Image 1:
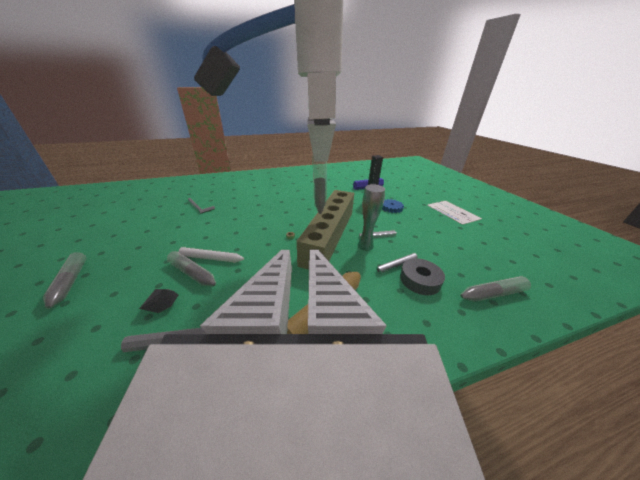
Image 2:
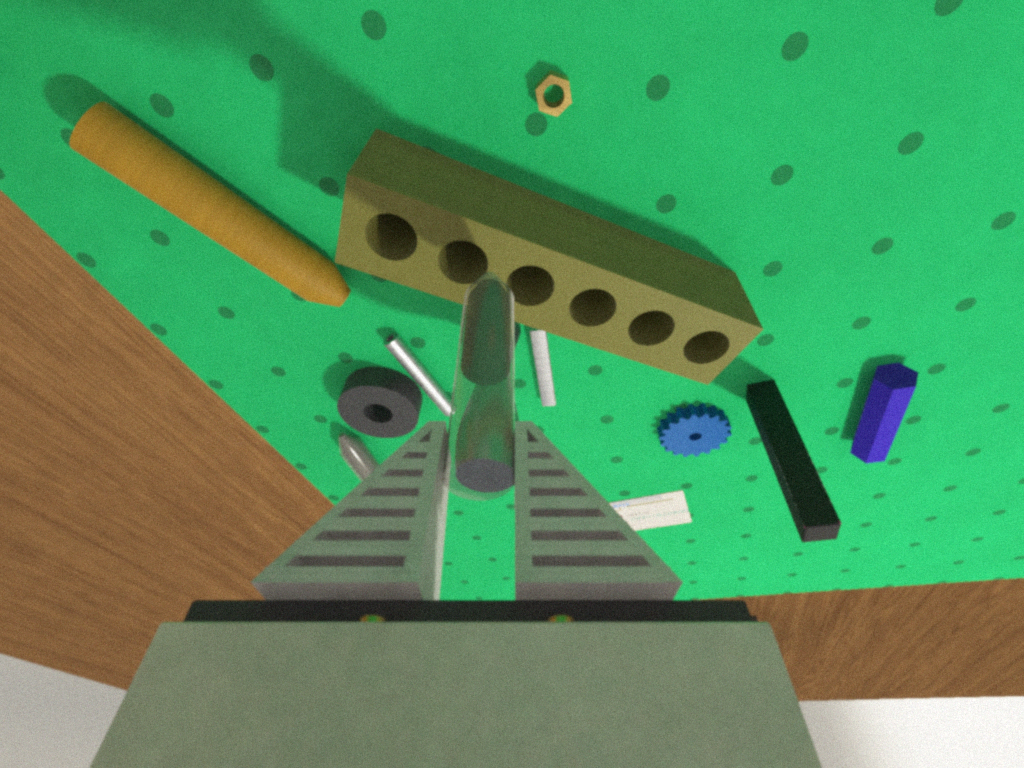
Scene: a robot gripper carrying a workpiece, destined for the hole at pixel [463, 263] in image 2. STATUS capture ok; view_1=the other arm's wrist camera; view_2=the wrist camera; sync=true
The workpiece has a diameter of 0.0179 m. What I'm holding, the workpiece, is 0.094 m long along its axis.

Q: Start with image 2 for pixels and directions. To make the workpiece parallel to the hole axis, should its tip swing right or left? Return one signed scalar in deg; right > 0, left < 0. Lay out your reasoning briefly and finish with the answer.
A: Tip at [490, 276]
50 mm back along its center line: [485, 362]
If it were straight, that would be at [479, 367]
The difference has a component of 4.7 px right
At about 3.21 px/mm, that's 4.7 / 3.21 = 1.5 mm
Its tail end leans asin(1.5 / 50) = 2° that way, so its tip points left
Answer: 2

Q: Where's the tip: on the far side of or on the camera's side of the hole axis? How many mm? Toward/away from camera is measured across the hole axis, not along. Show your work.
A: Image 2: tip at [490, 276], hole at [463, 263]
Image 1: tip at [320, 213], hole at [321, 225]
Let g be the gap along the axis, d the offset away from image 2's camera, and s the offset to the right in image 2
s ≈ 11.5 mm
In image 2 it looks 2.6 mm out along the axis: 0.55 g + 0.84 d - 0.04 s = 2.6
In image 1 it looks 17.0 mm out along the axis: 0.85 g - 0.06 d + 0.52 s = 17.0
Solving: g = 12.6 mm, d = -4.6 mm
Answer: camera's side, 4.6 mm

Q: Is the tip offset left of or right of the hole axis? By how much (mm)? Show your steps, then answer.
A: Tip at [490, 276], hole at [463, 263]
Gap along the axis ≈ 12.6 mm
Pushed straight in, it lands at [492, 258]
Its miss has a component of 28.6 px right
Scale that way ≈ 2.49 px/mm
Offset = 28.6 / 2.49 = 11.5 mm
Answer: right, 11.5 mm

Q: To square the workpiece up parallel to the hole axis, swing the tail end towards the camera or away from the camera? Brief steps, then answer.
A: If it were straight, the workpiece would be seen about 34° from end-on
It's seen about 32° from end-on
Its tail end leans 34 - 32 = 2° towards the camera, so its tip points away from the camera
Answer: away
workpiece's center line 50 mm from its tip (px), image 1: [319, 181]
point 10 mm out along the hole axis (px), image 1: [322, 219]
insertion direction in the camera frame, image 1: [-0.01, 0.83, 0.56]
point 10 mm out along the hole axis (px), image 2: [460, 277]
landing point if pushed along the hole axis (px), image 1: [320, 221]

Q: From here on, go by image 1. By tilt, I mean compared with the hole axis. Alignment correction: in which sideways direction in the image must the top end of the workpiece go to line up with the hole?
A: Right

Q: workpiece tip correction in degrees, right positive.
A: -2
